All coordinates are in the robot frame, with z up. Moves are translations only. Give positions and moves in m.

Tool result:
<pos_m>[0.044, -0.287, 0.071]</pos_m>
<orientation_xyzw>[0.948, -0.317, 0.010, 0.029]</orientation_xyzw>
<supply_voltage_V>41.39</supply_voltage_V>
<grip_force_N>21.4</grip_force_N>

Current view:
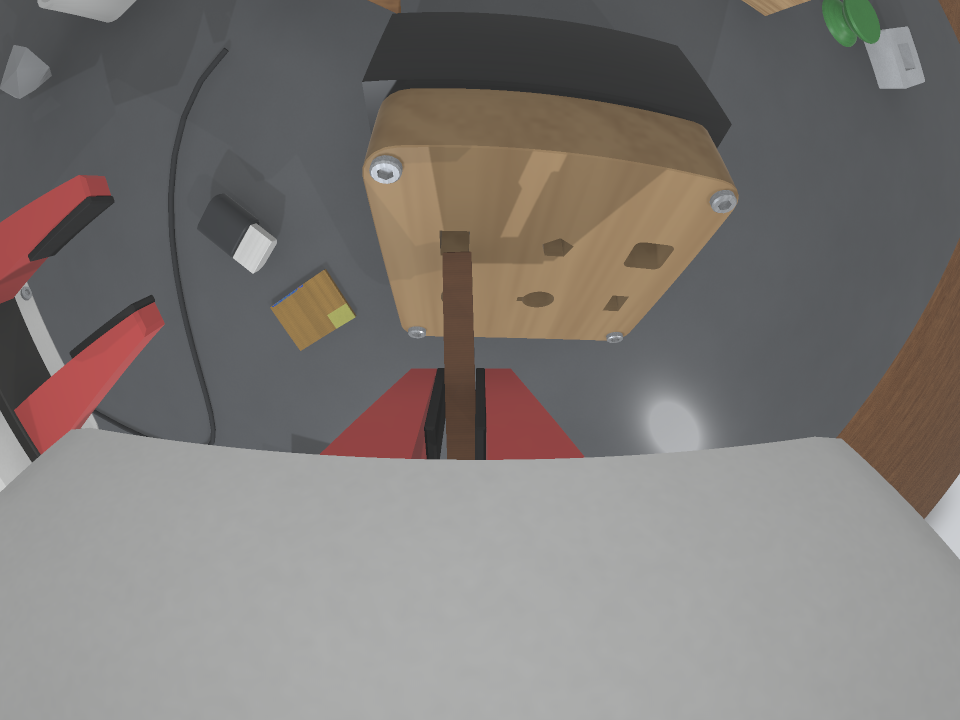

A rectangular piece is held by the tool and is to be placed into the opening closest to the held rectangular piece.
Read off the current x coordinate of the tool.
0.044 m
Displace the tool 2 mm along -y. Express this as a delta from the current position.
[0.000, -0.002, 0.000]
